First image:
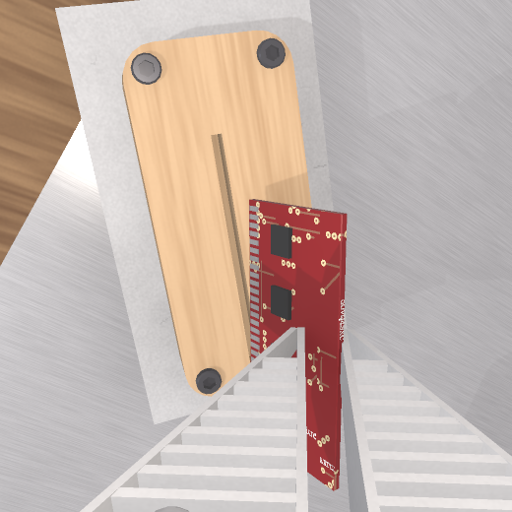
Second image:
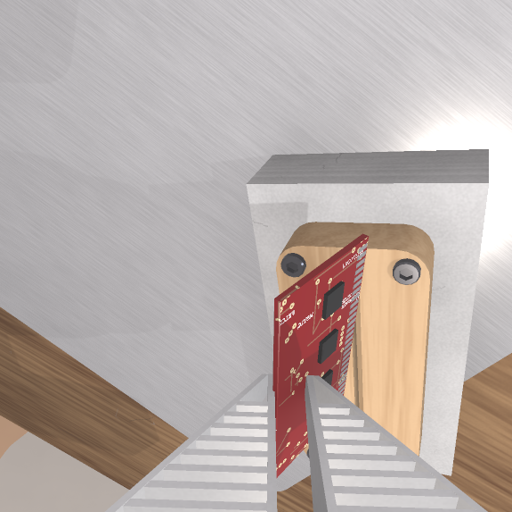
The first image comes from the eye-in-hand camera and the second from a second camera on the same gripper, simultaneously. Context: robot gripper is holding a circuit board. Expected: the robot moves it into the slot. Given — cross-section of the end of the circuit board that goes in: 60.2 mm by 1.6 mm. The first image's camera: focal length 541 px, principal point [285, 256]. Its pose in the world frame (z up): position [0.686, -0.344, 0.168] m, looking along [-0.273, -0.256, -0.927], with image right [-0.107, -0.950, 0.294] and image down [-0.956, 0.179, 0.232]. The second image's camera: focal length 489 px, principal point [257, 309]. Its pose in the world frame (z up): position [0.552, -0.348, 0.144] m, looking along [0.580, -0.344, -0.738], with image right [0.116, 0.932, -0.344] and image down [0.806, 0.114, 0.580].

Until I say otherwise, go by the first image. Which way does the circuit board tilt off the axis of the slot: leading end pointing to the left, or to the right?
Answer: Left

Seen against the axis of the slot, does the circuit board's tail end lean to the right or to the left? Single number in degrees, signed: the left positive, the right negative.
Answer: -21

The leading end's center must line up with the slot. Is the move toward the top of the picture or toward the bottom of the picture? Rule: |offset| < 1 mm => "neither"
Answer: Up

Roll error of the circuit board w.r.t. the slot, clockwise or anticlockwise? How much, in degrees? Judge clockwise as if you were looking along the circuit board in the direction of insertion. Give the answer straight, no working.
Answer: Clockwise, 9 degrees

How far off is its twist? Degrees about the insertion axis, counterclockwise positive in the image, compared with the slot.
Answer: -9
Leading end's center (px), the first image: [252, 320]
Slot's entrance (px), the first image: [237, 257]
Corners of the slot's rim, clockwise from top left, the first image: [210, 135], [221, 133], [260, 363], [250, 366]
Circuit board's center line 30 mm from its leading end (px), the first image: [336, 358]
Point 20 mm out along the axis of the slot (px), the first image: [256, 278]
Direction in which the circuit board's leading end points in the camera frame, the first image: [-0.62, -0.17, 0.76]
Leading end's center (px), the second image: [350, 333]
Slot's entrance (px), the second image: [357, 359]
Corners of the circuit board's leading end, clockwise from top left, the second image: [362, 237], [368, 239], [342, 406], [337, 404]
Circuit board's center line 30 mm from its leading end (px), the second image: [278, 401]
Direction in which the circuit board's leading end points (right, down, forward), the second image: [0.66, -0.48, 0.57]
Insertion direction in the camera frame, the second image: [0.34, -0.58, 0.74]
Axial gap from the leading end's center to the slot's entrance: 6.8 mm
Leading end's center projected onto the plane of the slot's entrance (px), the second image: [356, 318]
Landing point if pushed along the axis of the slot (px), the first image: [246, 311]
